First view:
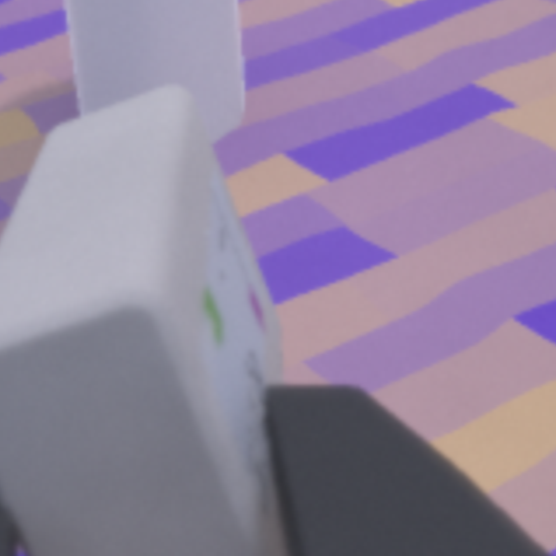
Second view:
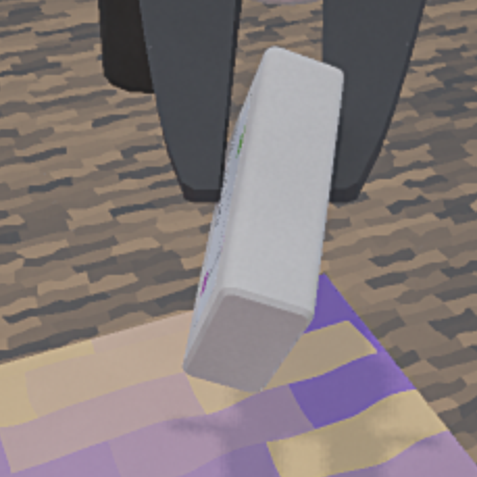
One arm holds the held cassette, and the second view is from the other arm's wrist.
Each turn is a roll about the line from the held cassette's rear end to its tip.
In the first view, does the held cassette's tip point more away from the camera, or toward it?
Away

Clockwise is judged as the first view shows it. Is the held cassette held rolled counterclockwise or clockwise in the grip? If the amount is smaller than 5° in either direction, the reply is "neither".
Counterclockwise

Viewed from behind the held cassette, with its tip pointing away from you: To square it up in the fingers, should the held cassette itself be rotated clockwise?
Yes
